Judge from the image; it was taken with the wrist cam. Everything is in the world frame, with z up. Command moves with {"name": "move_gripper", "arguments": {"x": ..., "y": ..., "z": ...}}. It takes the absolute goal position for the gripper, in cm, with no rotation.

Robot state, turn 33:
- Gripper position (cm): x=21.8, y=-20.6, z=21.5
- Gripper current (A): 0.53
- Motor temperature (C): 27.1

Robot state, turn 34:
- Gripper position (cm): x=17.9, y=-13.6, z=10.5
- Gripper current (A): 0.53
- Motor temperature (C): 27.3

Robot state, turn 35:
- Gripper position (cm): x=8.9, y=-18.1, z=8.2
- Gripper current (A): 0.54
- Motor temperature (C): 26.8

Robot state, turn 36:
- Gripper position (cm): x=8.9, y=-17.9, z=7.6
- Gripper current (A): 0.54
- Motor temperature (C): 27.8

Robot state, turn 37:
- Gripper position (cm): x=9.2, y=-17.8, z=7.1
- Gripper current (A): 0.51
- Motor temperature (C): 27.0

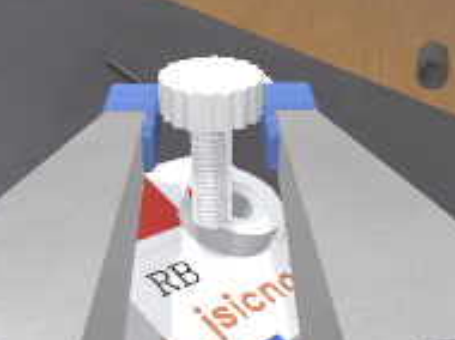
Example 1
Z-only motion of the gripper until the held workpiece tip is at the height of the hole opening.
{"name": "move_gripper", "arguments": {"x": 9.2, "y": -17.8, "z": 6.8}}
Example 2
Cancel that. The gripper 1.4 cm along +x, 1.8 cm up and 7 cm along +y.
{"name": "move_gripper", "arguments": {"x": 10.6, "y": -10.8, "z": 8.9}}
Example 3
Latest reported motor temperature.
27.0 C
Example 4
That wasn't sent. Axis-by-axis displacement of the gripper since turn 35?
x=0.3, y=0.3, z=-1.1
